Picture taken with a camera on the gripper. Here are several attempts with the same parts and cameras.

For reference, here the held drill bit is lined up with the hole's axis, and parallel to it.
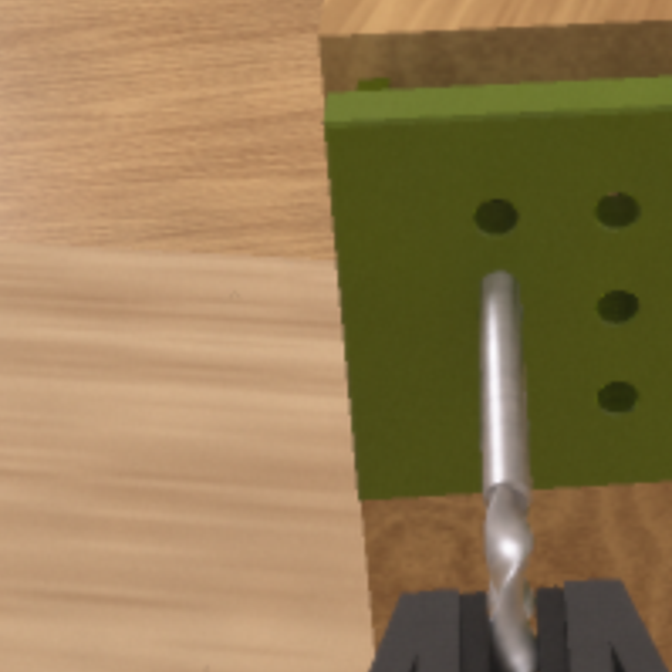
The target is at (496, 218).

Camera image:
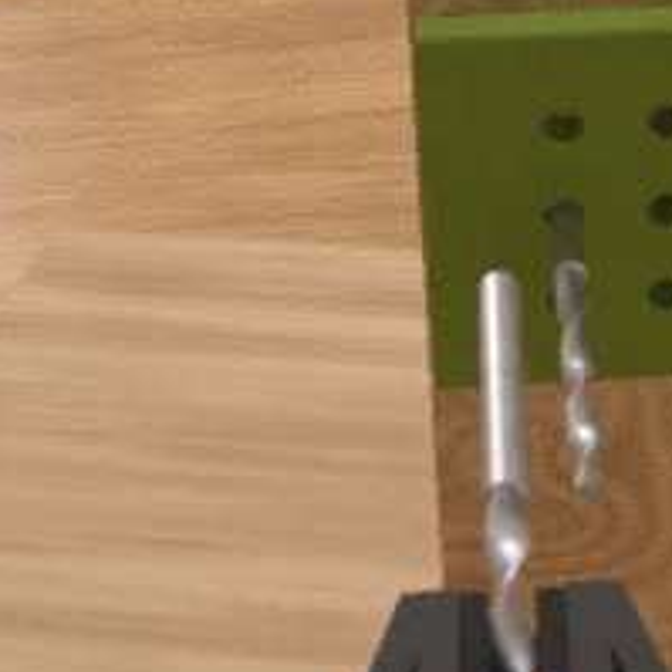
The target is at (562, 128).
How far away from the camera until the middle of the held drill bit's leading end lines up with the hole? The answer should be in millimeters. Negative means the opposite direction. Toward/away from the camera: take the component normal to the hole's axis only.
3.4

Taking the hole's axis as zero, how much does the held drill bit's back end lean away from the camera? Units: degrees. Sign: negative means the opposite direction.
2

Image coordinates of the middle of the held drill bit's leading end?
(499, 285)

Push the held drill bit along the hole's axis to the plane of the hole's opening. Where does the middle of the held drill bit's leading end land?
(493, 104)

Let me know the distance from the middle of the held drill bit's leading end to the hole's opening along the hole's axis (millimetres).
28.6

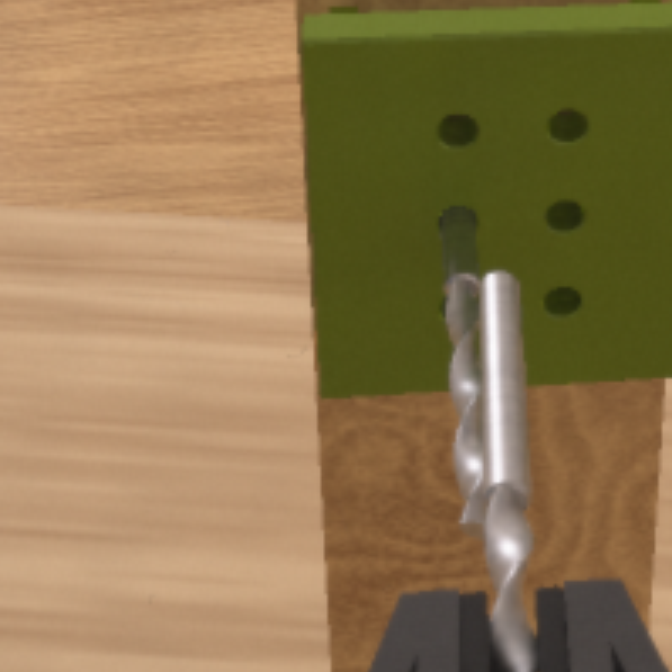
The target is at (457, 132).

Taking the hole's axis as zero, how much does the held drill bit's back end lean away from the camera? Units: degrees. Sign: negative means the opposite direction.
0

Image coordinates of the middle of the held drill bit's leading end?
(499, 285)

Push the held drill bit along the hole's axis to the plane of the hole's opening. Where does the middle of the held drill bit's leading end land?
(482, 130)

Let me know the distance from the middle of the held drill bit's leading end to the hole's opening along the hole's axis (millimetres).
22.6
